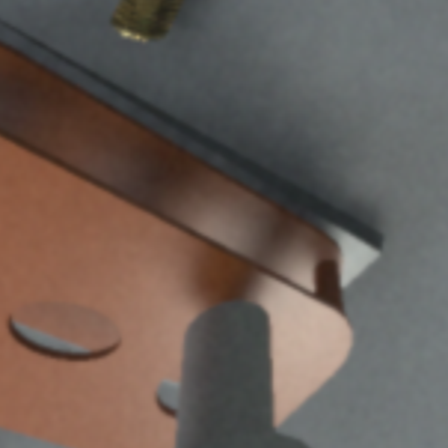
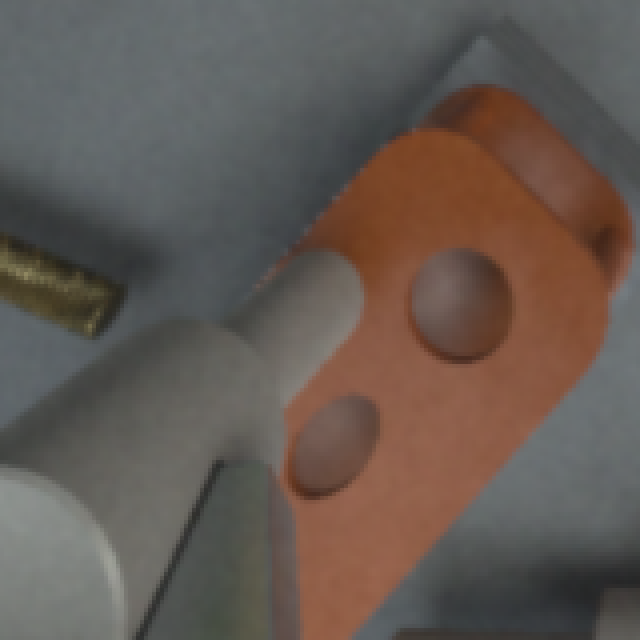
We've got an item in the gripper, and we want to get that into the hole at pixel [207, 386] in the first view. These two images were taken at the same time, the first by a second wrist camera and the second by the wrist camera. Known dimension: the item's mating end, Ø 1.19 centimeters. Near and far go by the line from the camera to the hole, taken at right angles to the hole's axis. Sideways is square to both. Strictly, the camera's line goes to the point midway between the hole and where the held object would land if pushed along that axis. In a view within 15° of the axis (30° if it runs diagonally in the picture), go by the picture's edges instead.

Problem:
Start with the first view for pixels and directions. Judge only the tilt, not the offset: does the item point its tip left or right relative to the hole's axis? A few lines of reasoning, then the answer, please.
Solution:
Tip at (228, 326)
20 mm back along its center line: (226, 431)
If it were straight, that would be at (220, 432)
The difference has a component of 6.2 px right
At about 8.57 px/mm, that's 6.2 / 8.57 = 0.7 mm
Its rear end leans asin(0.7 / 20) = 2° that way, so its tip points left
So: Left
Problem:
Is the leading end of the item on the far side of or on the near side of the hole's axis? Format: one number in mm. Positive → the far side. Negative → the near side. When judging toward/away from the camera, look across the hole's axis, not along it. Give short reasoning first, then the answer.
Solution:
The first view: tip at (228, 326), hole at (207, 386)
The second view: tip at (321, 295), hole at (459, 305)
Let g be the gap along the axis, d the offset away from the first view's camera, and s the offset to the right in the first view
s ≈ 2.2 mm
In the first view it looks -8.4 mm out along the axis: 0.72 g + 0.7 d - 0.01 s = -8.4
In the second view it looks 8.4 mm out along the axis: 0.51 g - 0.45 d - 0.73 s = 8.4
Solving: g = 4.7 mm, d = -16.9 mm
So: -16.9
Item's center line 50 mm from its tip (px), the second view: (21, 590)
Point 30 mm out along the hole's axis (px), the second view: (359, 455)
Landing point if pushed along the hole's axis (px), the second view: (338, 278)
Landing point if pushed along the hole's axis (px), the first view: (229, 305)
